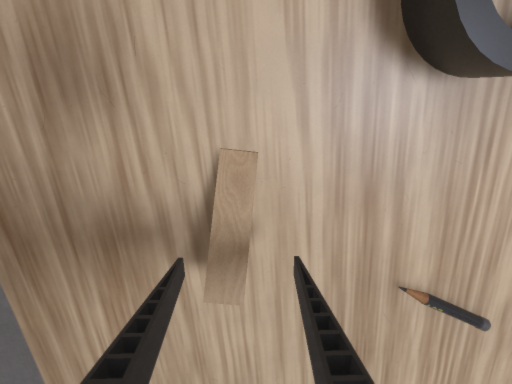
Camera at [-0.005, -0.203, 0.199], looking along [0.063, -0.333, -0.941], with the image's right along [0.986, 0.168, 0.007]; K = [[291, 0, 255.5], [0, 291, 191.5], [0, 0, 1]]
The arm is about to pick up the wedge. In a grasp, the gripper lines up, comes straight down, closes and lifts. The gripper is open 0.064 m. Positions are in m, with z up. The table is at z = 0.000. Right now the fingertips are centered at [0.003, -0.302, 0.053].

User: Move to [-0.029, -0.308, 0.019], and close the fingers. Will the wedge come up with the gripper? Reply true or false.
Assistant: false
